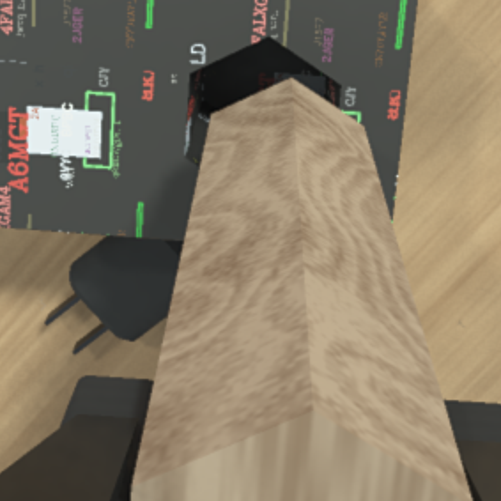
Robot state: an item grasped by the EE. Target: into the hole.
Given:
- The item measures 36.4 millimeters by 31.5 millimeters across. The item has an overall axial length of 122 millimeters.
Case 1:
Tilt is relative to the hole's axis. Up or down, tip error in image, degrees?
Up 1.9°
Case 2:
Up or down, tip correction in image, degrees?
Down 1.9°
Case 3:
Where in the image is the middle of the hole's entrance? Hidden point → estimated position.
(262, 121)
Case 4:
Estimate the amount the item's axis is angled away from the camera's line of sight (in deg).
18.7°
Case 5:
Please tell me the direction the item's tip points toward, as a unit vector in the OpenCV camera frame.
[-0.02, -0.29, 0.96]
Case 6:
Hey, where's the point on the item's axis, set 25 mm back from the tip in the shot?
(285, 205)
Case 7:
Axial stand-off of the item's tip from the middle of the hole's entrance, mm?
Hard to tell from nearly end-on: probably 21 to 46 mm. A look from the side would help.
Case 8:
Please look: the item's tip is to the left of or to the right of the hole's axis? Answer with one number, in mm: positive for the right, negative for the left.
5
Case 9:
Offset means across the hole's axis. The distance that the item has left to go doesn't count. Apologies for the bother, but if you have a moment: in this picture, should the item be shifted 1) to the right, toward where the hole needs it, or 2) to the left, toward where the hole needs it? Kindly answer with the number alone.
2
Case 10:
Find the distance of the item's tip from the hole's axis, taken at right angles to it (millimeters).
5 mm
